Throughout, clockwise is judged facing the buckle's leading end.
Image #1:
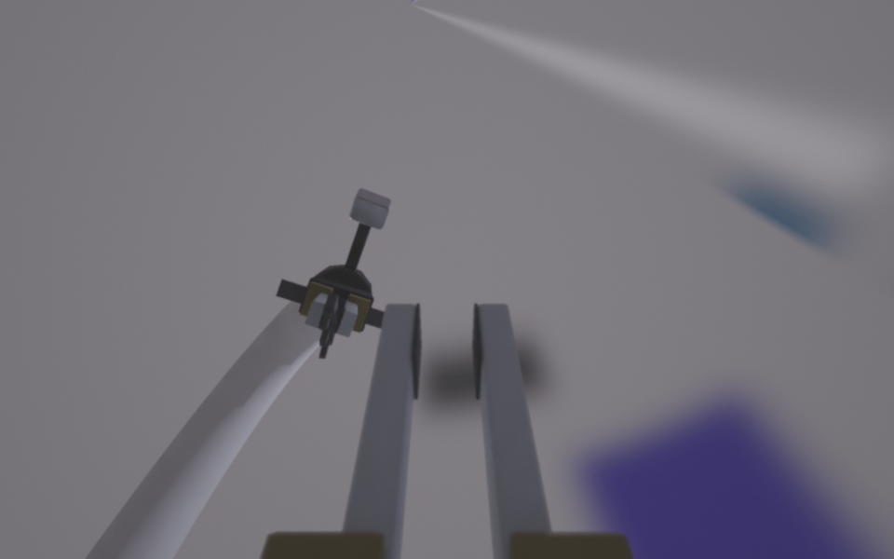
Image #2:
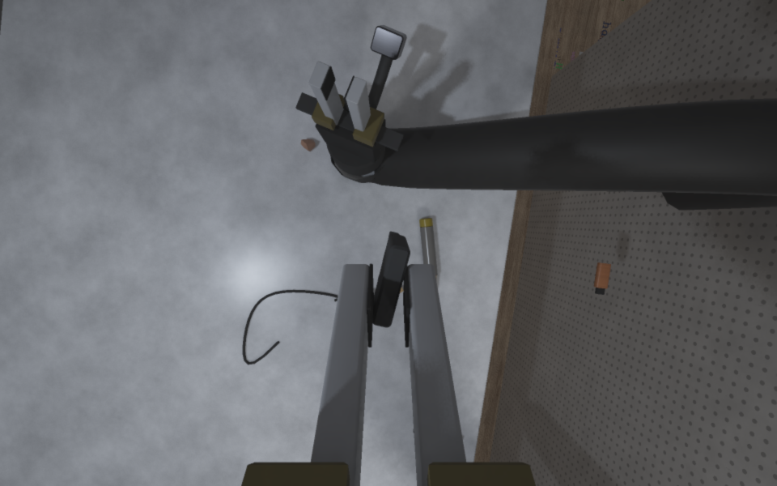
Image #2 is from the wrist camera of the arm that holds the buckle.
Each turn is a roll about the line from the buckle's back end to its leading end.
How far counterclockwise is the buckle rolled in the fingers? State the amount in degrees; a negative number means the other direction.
14
